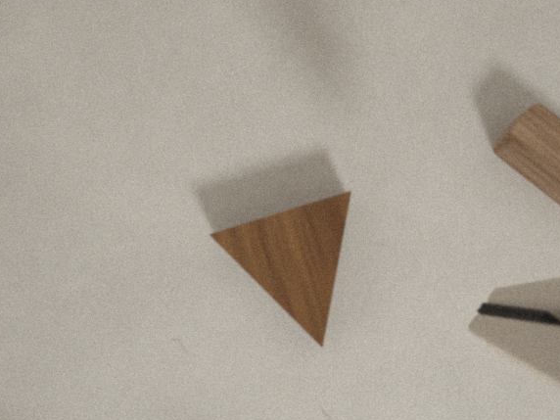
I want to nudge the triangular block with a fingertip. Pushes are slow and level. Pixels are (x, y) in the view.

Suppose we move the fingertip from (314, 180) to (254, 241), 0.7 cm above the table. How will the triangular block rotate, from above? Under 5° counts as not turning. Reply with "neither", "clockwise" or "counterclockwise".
counterclockwise
